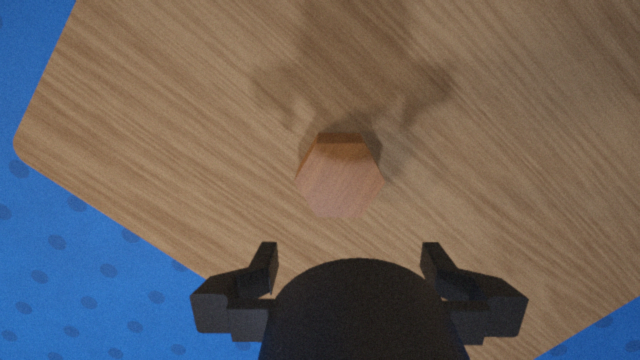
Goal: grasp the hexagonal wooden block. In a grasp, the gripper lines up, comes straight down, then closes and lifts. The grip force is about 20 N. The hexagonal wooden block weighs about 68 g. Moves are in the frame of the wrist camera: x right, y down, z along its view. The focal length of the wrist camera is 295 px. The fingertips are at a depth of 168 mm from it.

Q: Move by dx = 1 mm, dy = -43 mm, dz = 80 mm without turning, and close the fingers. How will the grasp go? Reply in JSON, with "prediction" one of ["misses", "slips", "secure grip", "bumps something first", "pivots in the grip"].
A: {"prediction": "secure grip"}

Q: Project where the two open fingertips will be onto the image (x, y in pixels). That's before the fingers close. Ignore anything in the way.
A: [292, 179] and [389, 178]

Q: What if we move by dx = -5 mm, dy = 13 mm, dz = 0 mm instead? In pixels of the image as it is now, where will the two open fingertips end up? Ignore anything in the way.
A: [269, 276] and [411, 276]

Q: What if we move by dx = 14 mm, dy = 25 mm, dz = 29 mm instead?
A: [305, 280] and [427, 281]

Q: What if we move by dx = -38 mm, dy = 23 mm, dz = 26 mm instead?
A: [226, 279] and [348, 280]

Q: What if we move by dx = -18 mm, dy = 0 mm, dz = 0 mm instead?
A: [246, 253] and [388, 254]

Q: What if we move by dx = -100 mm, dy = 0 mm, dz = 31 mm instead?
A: [138, 242] and [256, 242]
